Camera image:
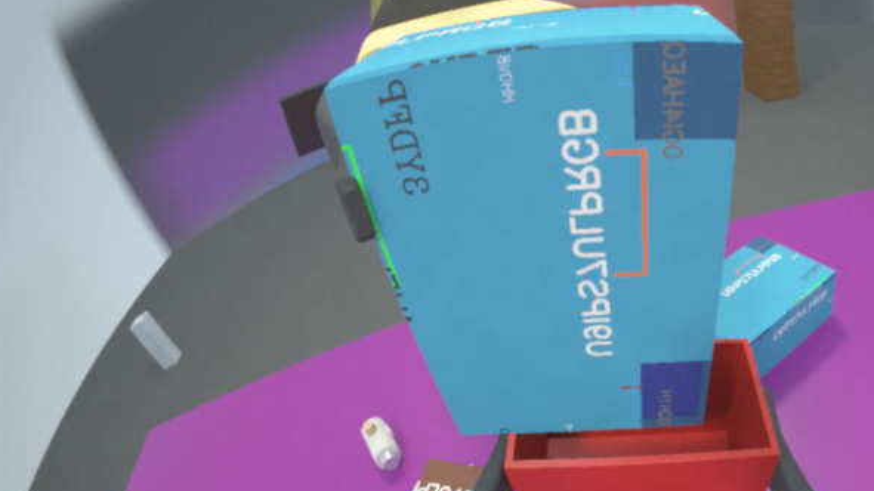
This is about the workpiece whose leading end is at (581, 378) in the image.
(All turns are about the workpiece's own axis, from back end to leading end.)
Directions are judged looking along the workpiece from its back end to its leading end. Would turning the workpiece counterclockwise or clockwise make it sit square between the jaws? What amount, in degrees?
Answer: Counterclockwise, 22°
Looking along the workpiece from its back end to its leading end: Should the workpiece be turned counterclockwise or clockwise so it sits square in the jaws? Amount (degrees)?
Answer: Counterclockwise, 22°
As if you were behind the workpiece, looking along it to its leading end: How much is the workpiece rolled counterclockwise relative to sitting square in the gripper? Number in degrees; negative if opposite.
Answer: -22
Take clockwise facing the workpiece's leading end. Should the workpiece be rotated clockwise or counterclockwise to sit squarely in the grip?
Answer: Clockwise
